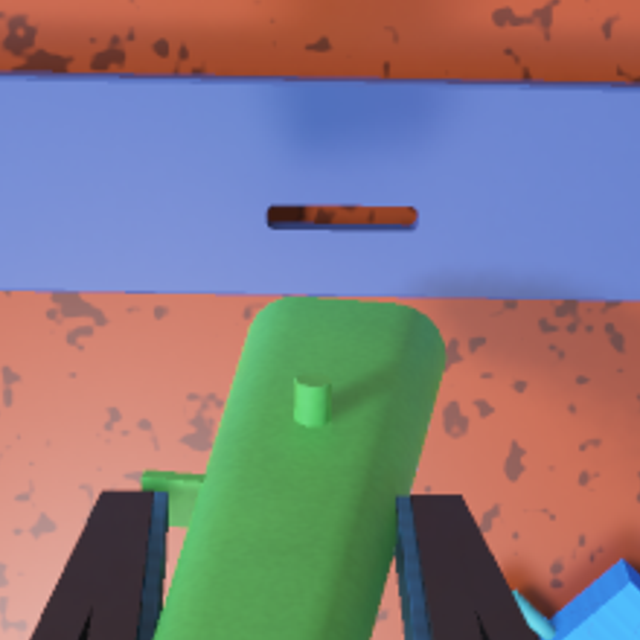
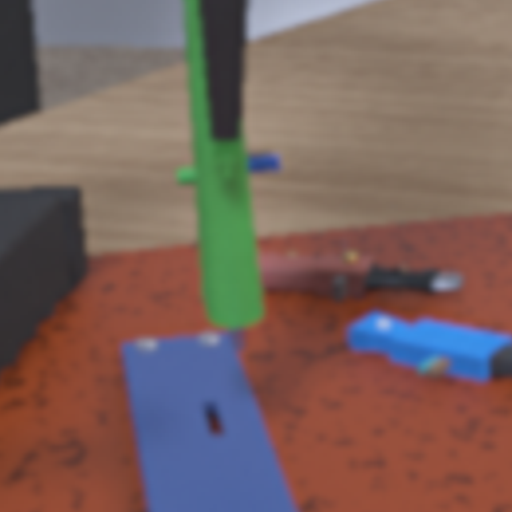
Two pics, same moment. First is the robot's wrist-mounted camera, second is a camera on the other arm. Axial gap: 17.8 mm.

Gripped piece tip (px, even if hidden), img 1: (352, 328)
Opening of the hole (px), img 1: (342, 218)
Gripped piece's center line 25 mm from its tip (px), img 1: (323, 428)
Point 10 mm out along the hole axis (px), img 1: (346, 251)
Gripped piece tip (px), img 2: (234, 330)
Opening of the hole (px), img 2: (213, 417)
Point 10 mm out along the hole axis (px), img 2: (210, 371)
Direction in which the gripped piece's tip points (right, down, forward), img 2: [0.06, 0.85, 0.53]
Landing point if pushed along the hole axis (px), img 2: (239, 414)
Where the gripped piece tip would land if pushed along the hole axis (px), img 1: (345, 262)

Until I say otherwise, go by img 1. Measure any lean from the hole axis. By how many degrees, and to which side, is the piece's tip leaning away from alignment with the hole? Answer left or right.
8 degrees, right

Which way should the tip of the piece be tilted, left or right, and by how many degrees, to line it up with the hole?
Left, 8 degrees

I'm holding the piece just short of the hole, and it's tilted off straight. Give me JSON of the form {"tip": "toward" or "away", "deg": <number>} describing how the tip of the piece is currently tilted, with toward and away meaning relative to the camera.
{"tip": "away", "deg": 4}

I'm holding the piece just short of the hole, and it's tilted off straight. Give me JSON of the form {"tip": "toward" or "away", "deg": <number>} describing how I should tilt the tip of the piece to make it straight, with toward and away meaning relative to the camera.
{"tip": "toward", "deg": 4}

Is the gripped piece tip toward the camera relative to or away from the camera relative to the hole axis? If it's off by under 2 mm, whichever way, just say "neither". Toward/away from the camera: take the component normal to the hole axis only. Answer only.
Away

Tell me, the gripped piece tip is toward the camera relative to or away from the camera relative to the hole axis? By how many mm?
5 mm away

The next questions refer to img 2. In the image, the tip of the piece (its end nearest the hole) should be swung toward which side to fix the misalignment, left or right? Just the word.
left

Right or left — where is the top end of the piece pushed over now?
It is pushed over to the left.

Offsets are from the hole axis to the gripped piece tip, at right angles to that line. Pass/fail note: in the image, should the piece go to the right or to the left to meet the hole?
To the left

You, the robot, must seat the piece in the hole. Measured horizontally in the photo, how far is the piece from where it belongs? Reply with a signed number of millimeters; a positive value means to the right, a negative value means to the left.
+5 mm
